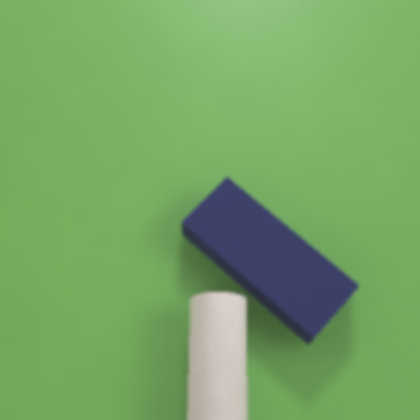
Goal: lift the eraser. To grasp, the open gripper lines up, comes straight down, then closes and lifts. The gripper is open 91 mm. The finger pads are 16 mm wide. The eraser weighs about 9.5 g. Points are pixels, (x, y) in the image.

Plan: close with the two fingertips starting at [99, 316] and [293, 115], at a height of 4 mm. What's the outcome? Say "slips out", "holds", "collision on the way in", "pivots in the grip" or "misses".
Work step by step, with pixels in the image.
Way in: clear.
The fingers overlap it by 7 mm from their tips.
Width at the pads: 20 mm
Once gripped, the pads press on it head-on.
Weight: about 9.5 g
Center of mass: [267, 259], 23 mm horizontally from the middle of where it's gripped
The pads can hold that.
Answer: holds
